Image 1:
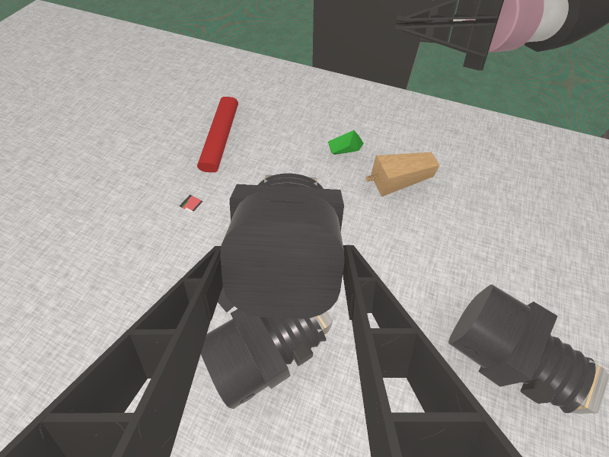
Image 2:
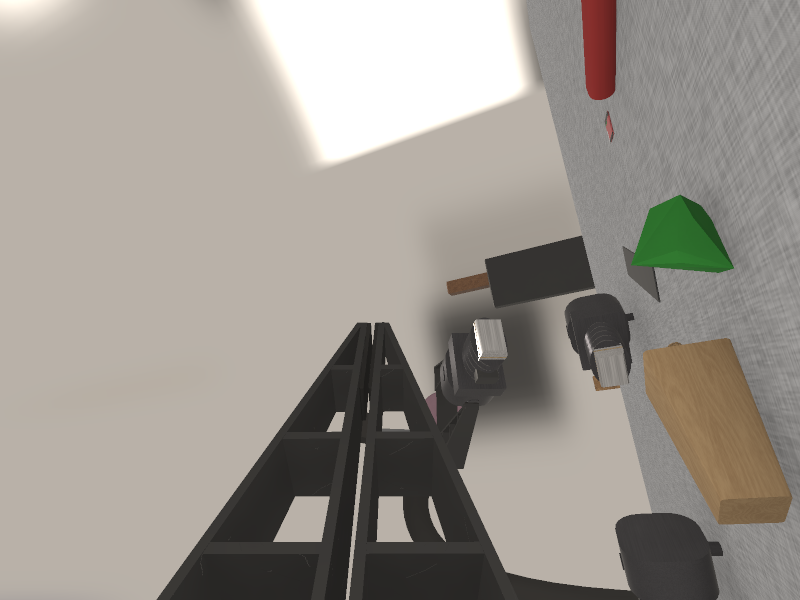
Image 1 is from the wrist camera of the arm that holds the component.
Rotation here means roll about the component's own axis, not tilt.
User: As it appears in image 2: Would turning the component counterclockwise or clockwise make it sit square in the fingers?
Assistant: Clockwise

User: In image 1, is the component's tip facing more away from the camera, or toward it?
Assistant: Away

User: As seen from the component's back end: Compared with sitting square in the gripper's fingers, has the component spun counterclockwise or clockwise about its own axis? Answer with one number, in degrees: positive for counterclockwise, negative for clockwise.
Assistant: -4
